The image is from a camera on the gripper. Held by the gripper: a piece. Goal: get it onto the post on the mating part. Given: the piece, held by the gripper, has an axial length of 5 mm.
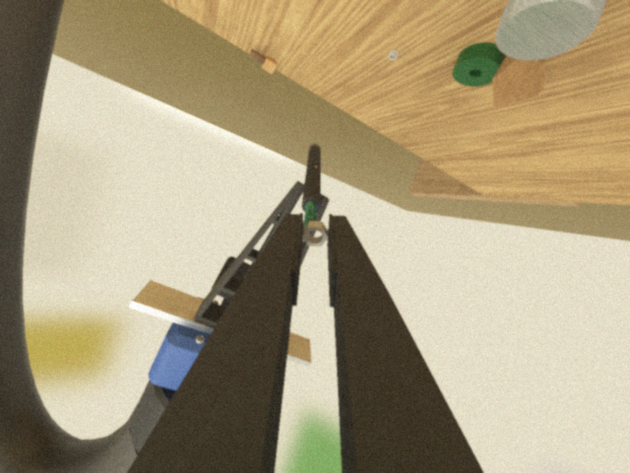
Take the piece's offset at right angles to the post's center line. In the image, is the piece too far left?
No
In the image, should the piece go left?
Yes
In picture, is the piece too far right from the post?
Yes
